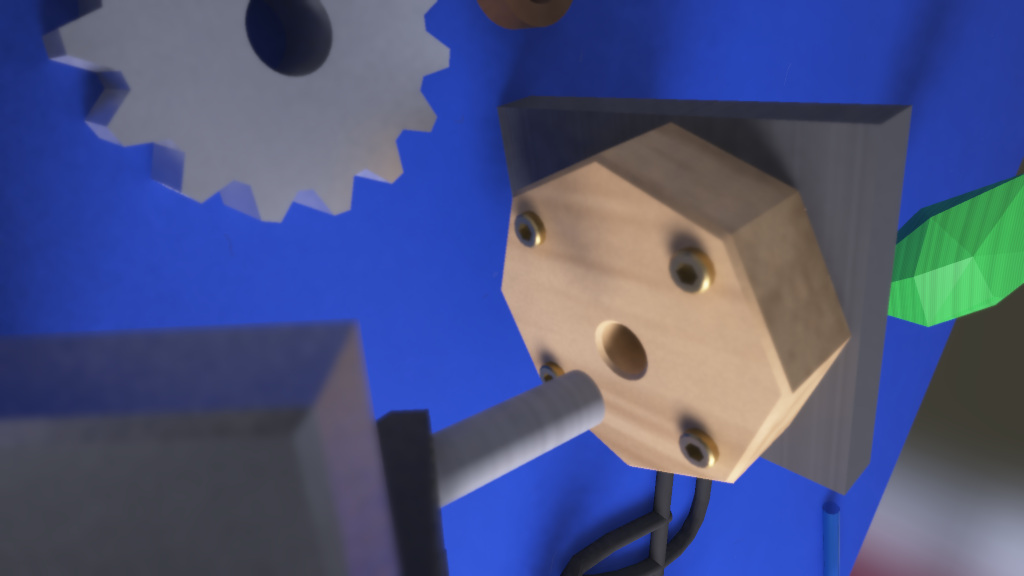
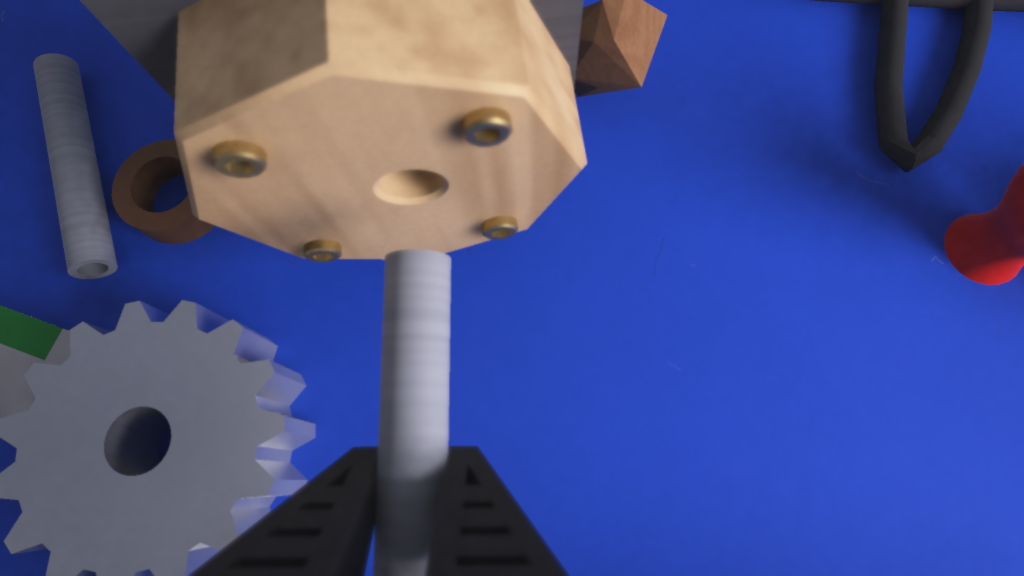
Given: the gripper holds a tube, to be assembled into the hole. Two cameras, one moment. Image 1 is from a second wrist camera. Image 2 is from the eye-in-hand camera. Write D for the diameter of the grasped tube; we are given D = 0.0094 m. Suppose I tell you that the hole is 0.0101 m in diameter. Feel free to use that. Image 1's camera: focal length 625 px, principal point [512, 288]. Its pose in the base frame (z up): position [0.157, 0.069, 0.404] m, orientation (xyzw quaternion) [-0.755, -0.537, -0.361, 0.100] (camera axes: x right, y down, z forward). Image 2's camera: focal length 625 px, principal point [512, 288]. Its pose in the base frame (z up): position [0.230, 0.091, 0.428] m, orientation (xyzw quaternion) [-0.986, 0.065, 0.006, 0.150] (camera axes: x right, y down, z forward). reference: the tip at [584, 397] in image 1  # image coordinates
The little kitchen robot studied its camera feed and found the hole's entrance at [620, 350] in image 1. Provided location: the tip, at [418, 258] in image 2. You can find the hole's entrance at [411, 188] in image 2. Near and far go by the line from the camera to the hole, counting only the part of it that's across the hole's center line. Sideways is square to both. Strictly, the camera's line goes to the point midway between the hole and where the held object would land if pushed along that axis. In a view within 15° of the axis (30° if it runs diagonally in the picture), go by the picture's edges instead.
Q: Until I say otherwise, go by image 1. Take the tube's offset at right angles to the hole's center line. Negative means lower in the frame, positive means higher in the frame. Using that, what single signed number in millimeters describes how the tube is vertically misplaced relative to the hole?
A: -2.7 mm

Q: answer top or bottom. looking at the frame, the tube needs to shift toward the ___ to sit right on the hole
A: top

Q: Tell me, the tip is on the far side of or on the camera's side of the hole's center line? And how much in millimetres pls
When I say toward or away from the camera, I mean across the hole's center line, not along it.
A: Camera's side, 1.9 mm

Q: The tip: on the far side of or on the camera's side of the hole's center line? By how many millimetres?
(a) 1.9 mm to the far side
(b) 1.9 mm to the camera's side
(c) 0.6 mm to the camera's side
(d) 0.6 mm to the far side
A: b

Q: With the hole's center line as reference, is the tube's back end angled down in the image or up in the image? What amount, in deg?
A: Up, 8 degrees

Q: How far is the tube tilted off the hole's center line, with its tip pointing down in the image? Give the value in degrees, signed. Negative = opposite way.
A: 8
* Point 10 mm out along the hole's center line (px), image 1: [581, 378]
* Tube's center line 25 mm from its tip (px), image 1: [449, 463]
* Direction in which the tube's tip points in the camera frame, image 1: [0.80, -0.27, 0.53]
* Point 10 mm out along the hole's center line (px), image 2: [416, 247]
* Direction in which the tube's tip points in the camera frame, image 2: [-0.01, -0.98, 0.22]
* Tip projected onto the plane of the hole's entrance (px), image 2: [411, 177]
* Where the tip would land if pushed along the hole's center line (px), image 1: [635, 359]

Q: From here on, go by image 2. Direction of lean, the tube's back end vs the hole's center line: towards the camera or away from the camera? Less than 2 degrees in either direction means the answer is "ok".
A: Away

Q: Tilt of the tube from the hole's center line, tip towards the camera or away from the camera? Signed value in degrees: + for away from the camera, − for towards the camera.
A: -6
